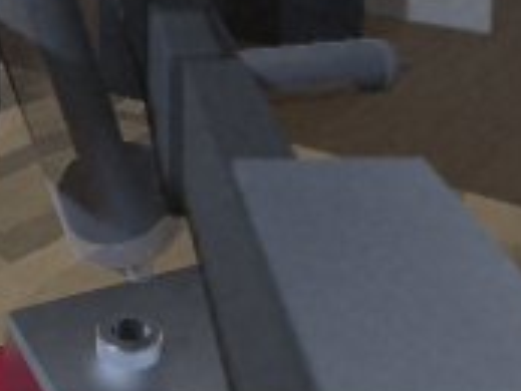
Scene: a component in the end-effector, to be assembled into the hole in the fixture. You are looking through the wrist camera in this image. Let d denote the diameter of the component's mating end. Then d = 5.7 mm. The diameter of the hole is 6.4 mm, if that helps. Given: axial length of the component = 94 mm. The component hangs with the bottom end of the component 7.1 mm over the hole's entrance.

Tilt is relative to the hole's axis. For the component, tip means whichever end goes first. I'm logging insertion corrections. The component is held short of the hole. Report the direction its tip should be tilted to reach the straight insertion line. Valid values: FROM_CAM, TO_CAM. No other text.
TO_CAM
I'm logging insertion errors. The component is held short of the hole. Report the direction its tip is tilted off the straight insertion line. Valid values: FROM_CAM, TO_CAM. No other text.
FROM_CAM
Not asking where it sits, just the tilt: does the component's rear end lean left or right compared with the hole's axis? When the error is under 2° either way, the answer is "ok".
left
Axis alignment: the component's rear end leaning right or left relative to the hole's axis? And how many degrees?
left, 14°
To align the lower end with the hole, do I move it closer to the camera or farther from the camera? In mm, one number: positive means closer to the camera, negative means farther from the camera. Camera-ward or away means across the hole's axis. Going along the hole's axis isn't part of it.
6.1
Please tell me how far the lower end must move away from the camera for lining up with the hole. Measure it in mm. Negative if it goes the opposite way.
-6.1
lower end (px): (141, 272)
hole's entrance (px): (129, 330)
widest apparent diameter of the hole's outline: 37 px
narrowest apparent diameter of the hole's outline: 22 px
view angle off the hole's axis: 57°
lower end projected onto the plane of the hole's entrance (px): (142, 309)
